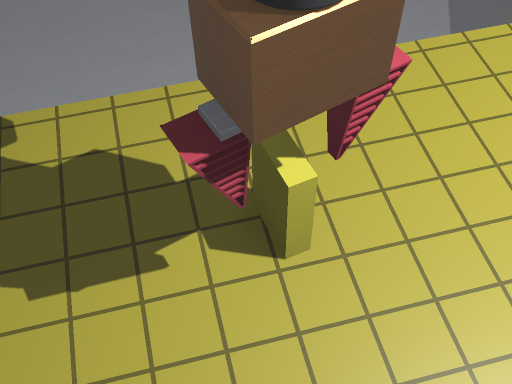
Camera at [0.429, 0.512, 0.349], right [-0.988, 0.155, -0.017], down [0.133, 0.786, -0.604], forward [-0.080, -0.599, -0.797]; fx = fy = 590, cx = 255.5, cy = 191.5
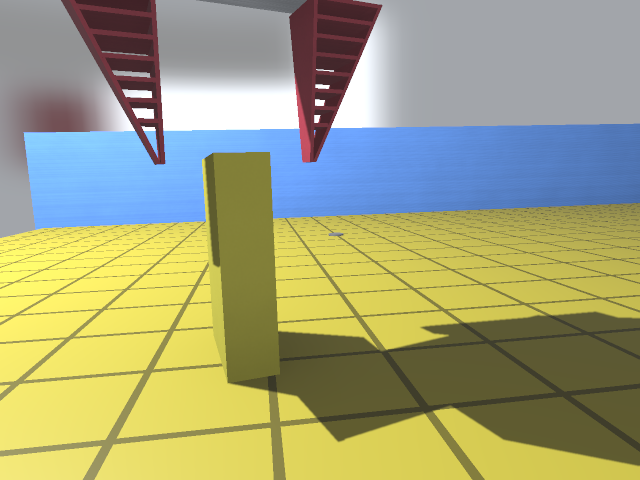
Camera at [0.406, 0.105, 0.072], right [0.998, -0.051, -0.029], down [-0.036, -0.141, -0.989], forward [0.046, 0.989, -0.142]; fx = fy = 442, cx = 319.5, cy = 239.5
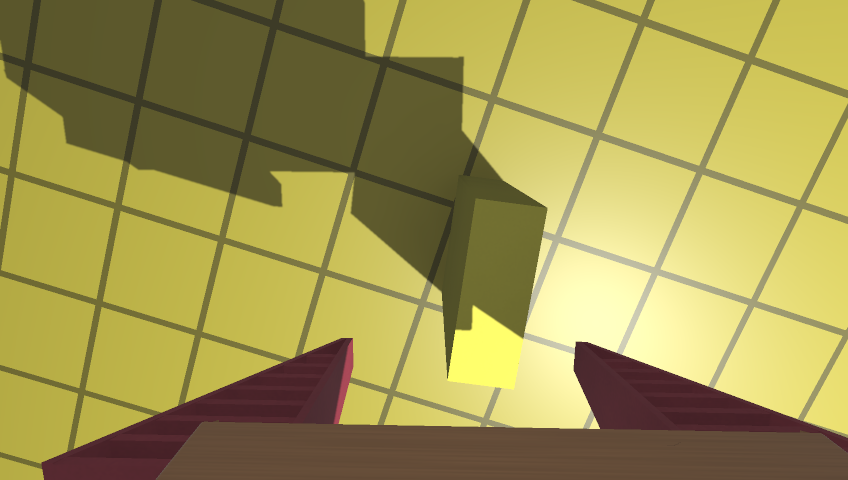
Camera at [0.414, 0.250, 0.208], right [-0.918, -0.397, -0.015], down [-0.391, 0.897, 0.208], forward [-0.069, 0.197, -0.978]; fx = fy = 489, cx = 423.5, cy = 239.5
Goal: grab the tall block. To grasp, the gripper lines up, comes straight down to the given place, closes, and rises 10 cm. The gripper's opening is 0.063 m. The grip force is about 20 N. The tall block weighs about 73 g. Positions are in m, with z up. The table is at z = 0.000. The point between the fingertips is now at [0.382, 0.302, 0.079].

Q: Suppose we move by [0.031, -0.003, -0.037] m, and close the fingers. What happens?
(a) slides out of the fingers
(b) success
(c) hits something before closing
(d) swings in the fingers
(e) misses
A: c
